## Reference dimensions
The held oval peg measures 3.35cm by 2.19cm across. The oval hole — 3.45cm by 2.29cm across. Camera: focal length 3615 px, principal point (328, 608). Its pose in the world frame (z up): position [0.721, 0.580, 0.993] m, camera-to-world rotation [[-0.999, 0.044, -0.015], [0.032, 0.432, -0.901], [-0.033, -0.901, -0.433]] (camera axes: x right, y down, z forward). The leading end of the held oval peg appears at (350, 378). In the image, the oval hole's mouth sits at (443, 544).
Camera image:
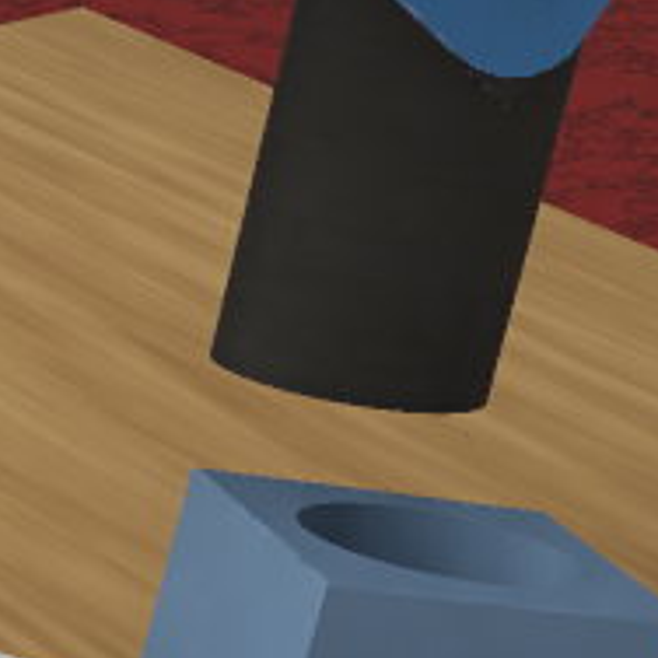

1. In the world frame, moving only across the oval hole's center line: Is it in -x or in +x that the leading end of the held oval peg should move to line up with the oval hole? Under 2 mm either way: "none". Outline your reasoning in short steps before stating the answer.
Move right ≈ 14.7 mm, along [-0.95, 0.16, -0.28]
Move away from the camera ≈ -16.0 mm, along [-0.11, -0.98, -0.17]
x: 14.7 × -0.95 + -16.0 × -0.11 = -12.2 mm
So: -x
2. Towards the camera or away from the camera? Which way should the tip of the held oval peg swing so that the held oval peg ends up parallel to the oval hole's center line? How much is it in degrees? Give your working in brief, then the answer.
If it were straight, the held oval peg would be seen about 77° from end-on
It's seen about 76° from end-on
Its tail end leans 77 - 76 = 1° towards the camera, so its tip points away from the camera
So: towards, 1°
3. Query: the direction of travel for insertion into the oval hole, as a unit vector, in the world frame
[0.30, 0.13, -0.95]
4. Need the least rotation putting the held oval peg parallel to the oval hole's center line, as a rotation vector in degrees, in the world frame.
[1, -2, 0]
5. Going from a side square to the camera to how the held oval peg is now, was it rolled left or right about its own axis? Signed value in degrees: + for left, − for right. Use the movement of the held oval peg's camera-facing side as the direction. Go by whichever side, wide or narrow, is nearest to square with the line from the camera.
-31
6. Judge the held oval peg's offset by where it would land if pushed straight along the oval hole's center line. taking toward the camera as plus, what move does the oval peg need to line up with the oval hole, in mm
+16.0 mm
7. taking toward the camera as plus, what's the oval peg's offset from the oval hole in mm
-16.0 mm
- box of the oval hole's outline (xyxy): [297, 502, 586, 587]
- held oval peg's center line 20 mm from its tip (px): (394, 203)
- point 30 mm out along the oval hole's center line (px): (521, 277)
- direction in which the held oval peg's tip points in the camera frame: [-0.24, 0.92, 0.30]
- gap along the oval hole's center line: 10.9 mm
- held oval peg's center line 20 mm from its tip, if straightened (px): (399, 204)
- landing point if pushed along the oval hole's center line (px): (324, 470)
